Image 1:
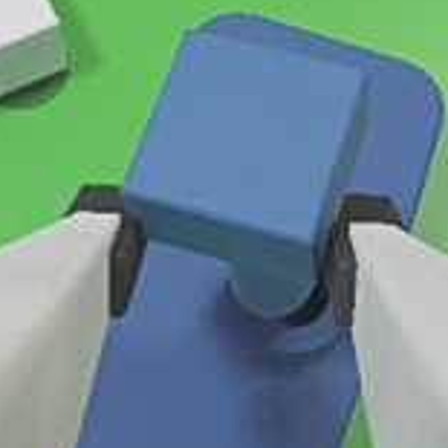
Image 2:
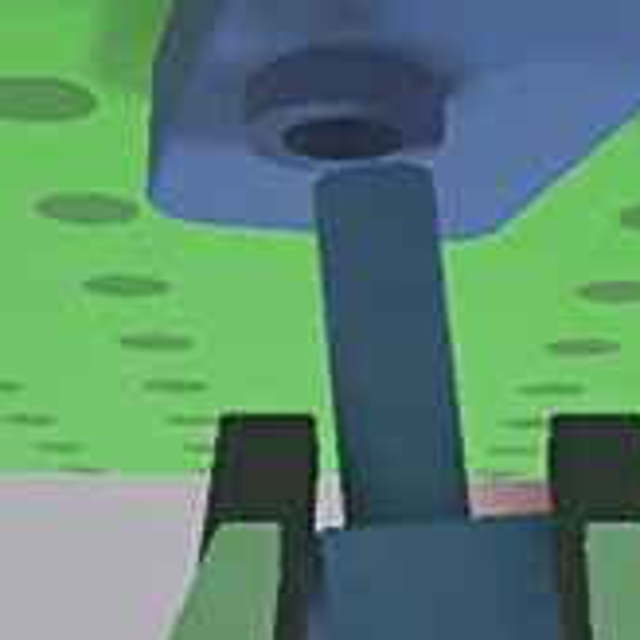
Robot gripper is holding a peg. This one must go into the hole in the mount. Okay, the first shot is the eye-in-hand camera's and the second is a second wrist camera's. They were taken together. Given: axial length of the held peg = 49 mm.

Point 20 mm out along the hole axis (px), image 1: (299, 243)
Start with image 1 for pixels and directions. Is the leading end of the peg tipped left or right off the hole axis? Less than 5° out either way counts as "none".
Right
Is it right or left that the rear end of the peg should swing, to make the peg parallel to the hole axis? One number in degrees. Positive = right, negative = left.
6.2
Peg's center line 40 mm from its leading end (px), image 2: (414, 584)
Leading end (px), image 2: (372, 182)
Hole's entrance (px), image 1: (290, 289)
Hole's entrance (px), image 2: (342, 140)
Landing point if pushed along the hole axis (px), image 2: (372, 140)
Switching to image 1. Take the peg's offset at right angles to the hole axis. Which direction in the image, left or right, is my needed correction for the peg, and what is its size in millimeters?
Right, 3.0 mm
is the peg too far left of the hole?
yes
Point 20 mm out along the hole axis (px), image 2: (339, 333)
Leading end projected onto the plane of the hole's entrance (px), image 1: (271, 288)
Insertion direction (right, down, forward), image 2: [0.00, -0.99, 0.13]
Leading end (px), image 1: (272, 279)
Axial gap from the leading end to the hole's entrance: 4.5 mm
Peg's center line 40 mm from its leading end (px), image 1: (251, 164)
